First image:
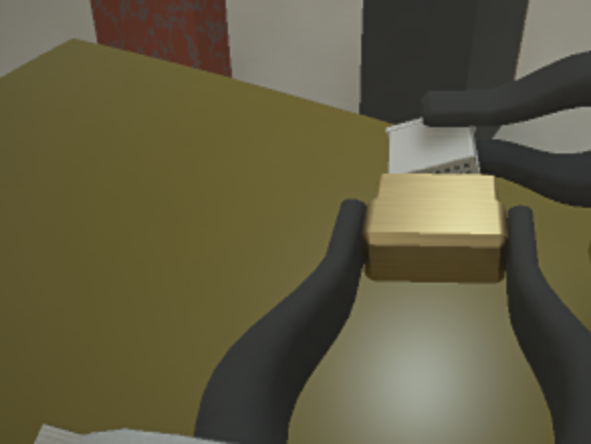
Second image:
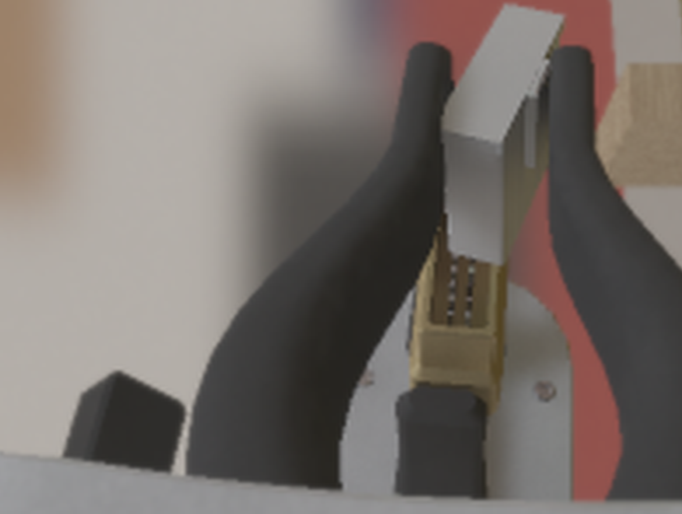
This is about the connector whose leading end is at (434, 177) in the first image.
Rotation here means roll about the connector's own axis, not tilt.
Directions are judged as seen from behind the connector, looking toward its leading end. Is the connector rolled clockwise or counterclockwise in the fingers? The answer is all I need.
Clockwise
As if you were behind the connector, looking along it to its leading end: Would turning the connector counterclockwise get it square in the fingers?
Yes
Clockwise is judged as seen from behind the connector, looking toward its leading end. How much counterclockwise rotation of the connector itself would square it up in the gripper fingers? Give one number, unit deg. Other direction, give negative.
+16
